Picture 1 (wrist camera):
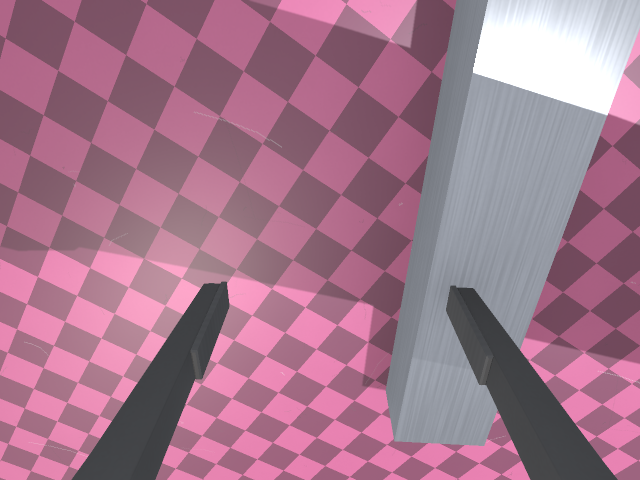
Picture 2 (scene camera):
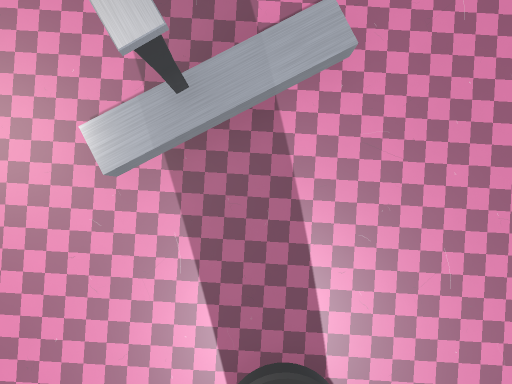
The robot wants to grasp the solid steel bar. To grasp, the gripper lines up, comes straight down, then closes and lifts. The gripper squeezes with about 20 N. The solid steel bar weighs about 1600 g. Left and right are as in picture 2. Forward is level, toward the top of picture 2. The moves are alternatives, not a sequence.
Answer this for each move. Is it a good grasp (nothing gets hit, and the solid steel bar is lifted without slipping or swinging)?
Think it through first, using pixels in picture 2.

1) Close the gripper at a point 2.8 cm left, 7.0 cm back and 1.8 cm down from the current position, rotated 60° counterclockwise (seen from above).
Open fingertips: [71, 143] and [168, 143]
Their height above the table: 1.3 cm
Way in: a finger hits the solid steel bar at [166, 134].
Answer: No.

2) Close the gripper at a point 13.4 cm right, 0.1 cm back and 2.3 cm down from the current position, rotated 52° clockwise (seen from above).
Open fingertips: [323, 96] and [358, 8]
Their height above the table: 0.7 cm
Way in: clear.
The fingers overlap it by 2.0 cm from their tips.
They meet a corner or a slope.
That's too steep for friction to hold.
Answer: No.
